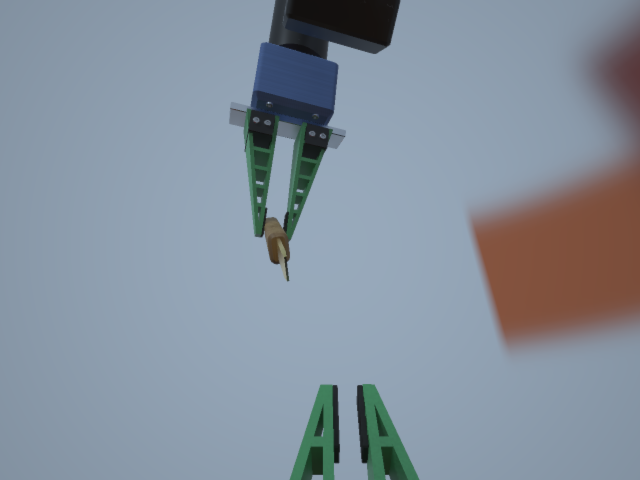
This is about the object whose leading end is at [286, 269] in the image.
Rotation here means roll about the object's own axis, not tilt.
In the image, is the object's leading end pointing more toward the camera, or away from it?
Toward
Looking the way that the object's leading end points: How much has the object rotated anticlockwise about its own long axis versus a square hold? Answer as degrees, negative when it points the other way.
-17
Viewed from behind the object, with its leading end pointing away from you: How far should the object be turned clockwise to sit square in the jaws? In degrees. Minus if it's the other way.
-17
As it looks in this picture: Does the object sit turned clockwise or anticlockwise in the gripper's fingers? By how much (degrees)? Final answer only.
17° anticlockwise
